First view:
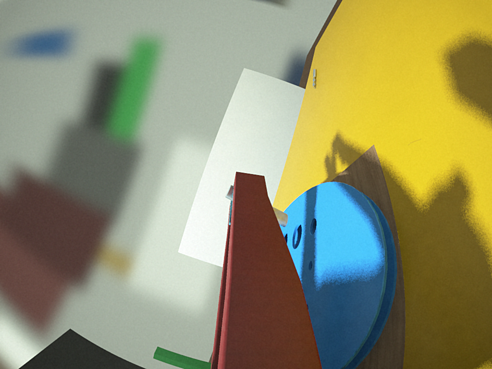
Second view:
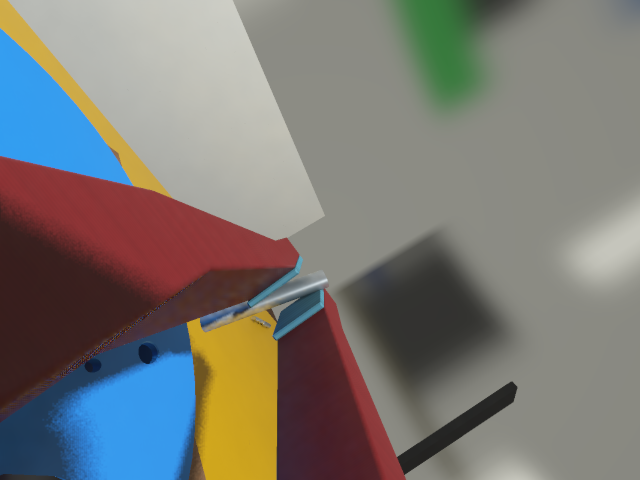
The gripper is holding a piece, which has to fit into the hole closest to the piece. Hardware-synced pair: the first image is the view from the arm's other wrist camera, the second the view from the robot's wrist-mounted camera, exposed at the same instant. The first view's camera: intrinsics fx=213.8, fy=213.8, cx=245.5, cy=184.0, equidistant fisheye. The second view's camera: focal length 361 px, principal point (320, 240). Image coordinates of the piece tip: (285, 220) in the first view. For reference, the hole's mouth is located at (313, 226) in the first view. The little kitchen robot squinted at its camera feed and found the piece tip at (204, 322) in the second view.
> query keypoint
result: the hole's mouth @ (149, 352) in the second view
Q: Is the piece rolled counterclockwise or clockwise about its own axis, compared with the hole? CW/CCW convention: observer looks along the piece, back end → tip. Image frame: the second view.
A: Counterclockwise
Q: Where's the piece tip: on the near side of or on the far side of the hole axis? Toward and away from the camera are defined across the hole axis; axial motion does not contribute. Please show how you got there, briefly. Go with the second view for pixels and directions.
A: The second view: tip at (204, 322), hole at (149, 352)
The first view: tip at (285, 220), hole at (313, 226)
Let g be the gap along the axis, d the offset away from the second view's camera, and s the offset downward in the second view
s ≈ -3.2 mm
In the second view it looks 18.4 mm out along the axis: 0.9 g + 0.44 d + 0.01 s = 18.4
In the first view it looks 4.2 mm across the axis (down is positive): -0.74 d - 0.67 s = 4.2
Solving: g = 21.8 mm, d = -2.8 mm
Final answer: Near side
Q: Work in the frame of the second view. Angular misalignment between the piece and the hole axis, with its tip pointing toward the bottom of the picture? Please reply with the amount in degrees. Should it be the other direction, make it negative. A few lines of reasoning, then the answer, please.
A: Tip at (204, 322)
30 mm back along its center line: (288, 291)
If it were straight, that would be at (288, 291)
The difference has a component of 0.0 px toward the top of the picture
At about 2.91 px/mm, that's 0.0 / 2.91 = 0.0 mm
Its back end leans asin(0.0 / 30) = 0° that way
Final answer: 0
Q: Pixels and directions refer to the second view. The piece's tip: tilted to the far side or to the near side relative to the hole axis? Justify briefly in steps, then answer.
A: If it were straight, the piece would be seen about 72° from end-on
It's seen about 76° from end-on
Its back end leans 76 - 72 = 4° to the far side, so its tip points to the near side
Final answer: Near side
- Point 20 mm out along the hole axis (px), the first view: (290, 215)
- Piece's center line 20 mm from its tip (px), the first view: (260, 207)
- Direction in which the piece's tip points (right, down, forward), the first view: [0.87, 0.47, 0.15]
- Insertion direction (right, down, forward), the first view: [0.89, 0.42, 0.19]
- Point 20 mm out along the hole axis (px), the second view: (205, 332)
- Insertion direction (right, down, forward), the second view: [-0.94, 0.34, -0.05]
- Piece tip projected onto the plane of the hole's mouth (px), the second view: (142, 344)
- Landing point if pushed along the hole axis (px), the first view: (310, 231)
